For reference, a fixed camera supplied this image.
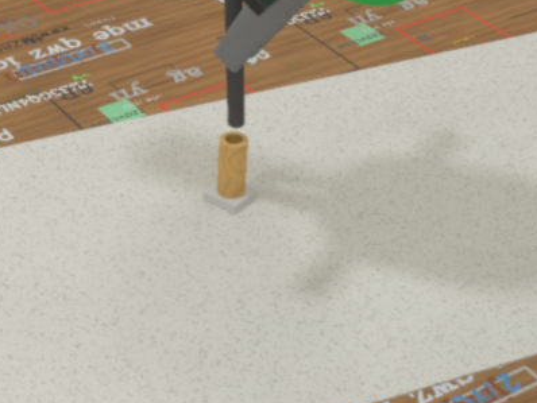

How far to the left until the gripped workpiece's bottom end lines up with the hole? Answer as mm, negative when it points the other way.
0.8

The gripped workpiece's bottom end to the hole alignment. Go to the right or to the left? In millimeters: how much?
0.8 mm left

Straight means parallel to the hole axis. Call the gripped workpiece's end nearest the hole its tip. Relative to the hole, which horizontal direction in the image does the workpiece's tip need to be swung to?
Left

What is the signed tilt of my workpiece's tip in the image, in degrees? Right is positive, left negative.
4°

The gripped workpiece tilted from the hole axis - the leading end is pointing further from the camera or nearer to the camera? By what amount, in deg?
8° nearer

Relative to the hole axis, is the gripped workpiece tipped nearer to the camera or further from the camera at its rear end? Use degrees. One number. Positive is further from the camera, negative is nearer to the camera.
8

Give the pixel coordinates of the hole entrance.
(233, 138)

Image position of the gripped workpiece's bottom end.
(236, 125)

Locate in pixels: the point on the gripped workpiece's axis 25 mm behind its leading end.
(235, 74)

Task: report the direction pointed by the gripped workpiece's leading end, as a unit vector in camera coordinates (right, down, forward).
[0.05, 0.90, 0.44]

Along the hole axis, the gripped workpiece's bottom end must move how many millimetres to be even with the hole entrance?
6.5 mm

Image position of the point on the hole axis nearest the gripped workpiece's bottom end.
(234, 126)

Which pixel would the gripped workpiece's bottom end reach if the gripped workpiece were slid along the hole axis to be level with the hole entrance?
(235, 137)
